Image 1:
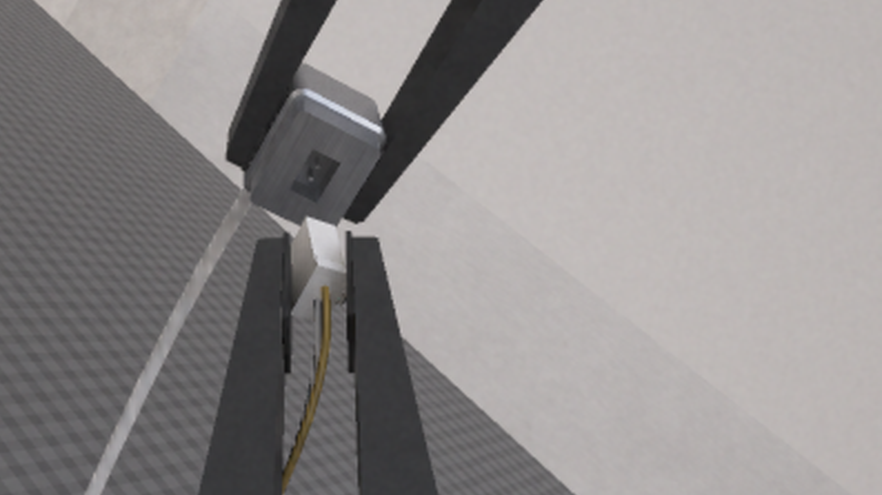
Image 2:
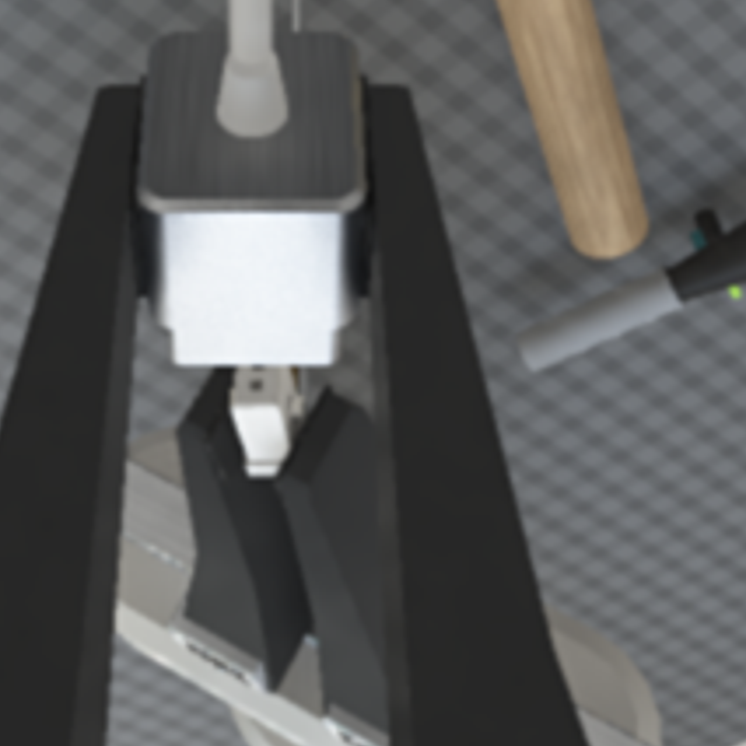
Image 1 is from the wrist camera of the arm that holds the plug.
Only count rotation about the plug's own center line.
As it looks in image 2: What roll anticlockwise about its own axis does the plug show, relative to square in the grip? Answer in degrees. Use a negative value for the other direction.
26.5
